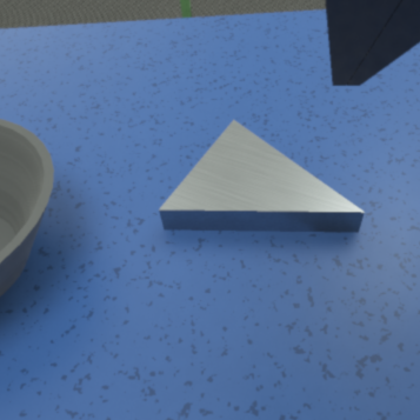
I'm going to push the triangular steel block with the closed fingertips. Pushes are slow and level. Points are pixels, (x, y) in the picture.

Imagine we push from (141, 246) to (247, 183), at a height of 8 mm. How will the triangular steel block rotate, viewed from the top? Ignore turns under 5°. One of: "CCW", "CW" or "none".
CW
